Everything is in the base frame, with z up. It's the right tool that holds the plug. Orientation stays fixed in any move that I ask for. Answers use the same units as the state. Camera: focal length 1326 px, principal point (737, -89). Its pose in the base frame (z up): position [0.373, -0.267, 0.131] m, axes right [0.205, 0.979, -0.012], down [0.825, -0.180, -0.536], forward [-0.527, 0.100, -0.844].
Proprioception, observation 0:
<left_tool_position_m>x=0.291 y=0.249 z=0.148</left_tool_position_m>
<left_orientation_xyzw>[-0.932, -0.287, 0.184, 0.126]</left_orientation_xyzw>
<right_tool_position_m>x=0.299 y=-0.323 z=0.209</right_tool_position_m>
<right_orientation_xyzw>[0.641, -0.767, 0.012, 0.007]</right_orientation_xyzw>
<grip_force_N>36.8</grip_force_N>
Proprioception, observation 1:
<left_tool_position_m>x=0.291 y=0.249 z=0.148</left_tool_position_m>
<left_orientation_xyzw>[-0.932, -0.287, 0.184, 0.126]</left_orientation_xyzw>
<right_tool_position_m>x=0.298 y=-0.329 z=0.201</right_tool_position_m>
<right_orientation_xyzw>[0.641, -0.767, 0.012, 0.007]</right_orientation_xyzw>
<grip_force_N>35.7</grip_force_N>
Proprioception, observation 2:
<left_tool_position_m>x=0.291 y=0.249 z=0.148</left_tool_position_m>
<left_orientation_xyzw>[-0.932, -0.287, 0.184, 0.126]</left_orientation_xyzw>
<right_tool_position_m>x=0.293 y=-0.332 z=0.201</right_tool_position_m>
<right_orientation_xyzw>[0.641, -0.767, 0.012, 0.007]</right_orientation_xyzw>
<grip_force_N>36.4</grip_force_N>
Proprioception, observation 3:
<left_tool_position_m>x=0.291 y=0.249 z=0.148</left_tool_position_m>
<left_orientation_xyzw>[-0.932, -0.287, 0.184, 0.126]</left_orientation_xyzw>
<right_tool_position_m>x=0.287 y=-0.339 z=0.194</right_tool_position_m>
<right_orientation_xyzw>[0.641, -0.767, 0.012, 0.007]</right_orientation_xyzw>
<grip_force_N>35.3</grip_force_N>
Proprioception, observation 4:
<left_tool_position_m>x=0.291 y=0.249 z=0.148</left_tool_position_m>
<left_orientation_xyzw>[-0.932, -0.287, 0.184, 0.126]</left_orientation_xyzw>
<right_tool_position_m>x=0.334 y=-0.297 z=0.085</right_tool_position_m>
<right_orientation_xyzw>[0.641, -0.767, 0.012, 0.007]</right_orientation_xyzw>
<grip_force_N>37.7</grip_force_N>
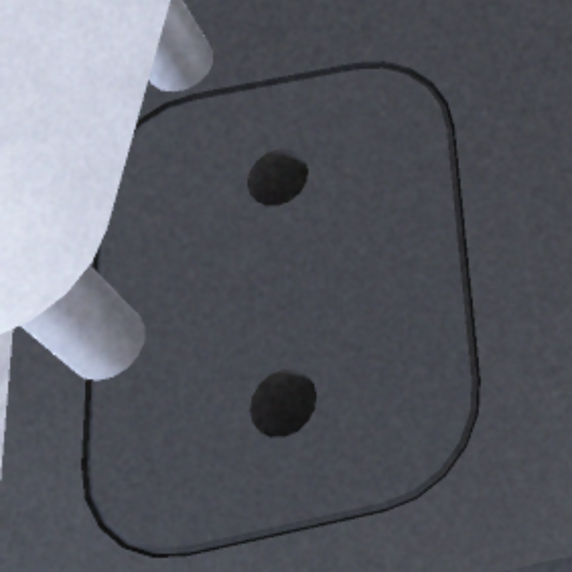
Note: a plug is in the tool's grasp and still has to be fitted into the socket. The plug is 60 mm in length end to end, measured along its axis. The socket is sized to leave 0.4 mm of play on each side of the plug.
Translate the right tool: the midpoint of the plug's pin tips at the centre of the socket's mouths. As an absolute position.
x=0.331 y=-0.297 z=0.057
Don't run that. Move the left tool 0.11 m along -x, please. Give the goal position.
x=0.181 y=0.249 z=0.148
